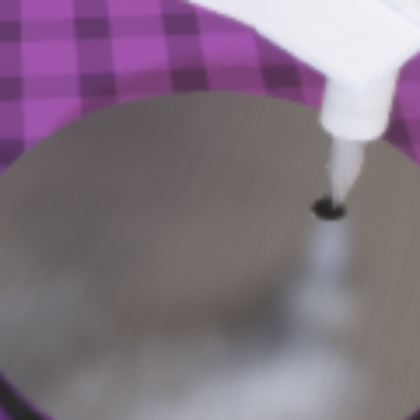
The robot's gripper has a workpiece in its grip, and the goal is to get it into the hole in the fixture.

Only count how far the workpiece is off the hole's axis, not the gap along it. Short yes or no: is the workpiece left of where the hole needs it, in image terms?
No
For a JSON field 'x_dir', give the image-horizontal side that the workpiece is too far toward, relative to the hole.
right
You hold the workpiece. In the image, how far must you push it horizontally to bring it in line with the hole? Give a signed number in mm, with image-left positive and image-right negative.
+1.3 mm
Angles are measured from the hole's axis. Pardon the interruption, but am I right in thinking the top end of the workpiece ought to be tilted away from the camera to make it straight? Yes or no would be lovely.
No
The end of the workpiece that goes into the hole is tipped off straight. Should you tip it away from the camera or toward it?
away
